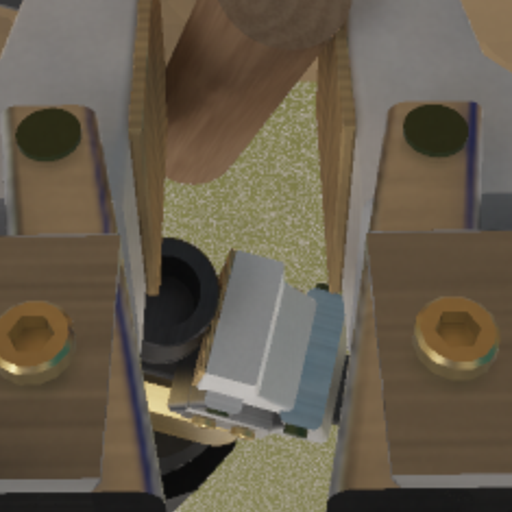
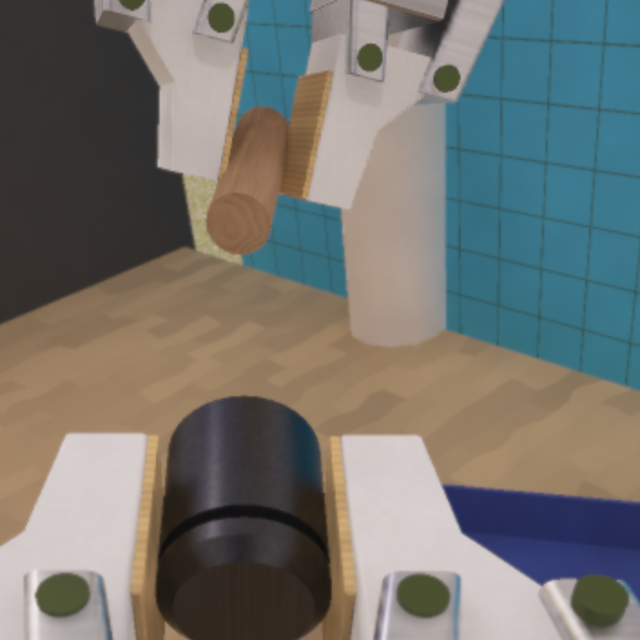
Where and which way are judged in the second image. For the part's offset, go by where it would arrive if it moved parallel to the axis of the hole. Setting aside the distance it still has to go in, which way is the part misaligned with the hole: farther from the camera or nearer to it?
Farther
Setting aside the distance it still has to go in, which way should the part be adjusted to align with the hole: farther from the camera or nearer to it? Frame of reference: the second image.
Nearer
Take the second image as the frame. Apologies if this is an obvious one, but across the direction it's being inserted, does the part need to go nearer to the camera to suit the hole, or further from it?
nearer
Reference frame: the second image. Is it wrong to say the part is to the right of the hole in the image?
Yes
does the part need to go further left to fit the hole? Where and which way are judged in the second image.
no
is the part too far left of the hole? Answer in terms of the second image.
yes
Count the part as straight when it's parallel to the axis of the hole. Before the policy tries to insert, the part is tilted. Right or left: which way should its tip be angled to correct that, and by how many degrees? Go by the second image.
Right, 7 degrees
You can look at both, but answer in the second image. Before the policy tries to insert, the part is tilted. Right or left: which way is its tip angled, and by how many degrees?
Left, 7 degrees
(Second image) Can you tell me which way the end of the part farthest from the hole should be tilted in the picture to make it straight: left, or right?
Left
